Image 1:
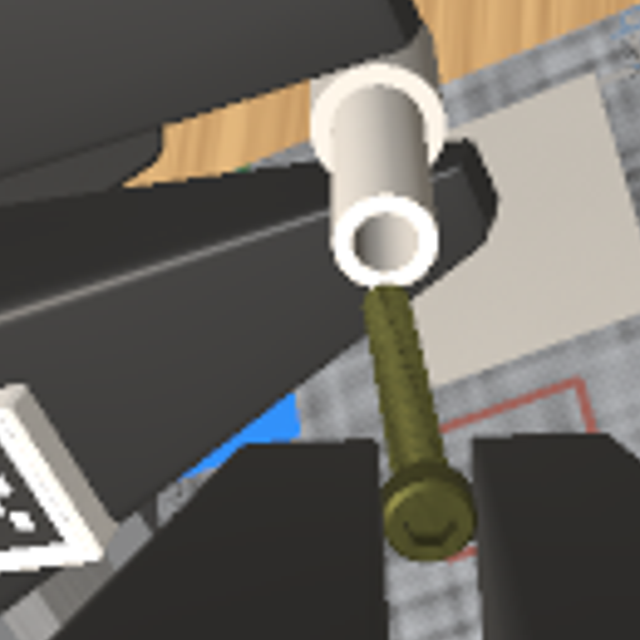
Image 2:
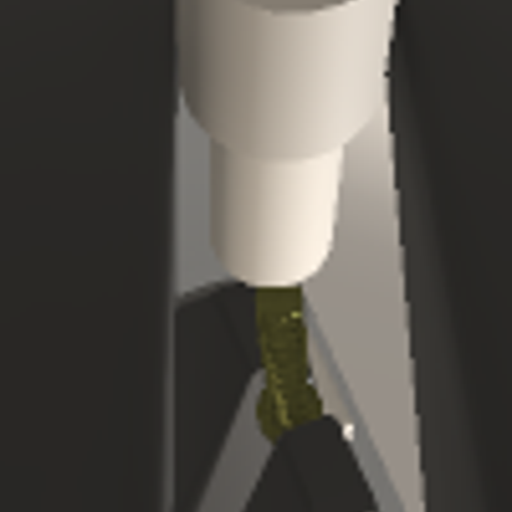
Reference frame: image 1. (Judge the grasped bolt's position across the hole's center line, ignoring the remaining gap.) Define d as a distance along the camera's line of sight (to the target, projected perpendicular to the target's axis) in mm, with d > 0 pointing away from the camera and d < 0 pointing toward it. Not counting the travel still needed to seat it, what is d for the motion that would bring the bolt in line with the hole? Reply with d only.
1
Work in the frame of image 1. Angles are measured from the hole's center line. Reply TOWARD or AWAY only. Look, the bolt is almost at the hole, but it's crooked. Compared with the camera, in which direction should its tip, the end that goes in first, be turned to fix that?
TOWARD
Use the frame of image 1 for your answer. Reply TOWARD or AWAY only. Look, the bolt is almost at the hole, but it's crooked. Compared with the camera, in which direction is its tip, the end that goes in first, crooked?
AWAY
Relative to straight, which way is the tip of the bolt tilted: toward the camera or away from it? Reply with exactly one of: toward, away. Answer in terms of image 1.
away
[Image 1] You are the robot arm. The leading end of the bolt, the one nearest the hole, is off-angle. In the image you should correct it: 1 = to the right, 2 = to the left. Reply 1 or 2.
1
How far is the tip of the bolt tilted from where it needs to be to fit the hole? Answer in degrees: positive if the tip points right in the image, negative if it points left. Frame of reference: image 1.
-3.2°
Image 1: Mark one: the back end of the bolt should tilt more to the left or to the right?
left
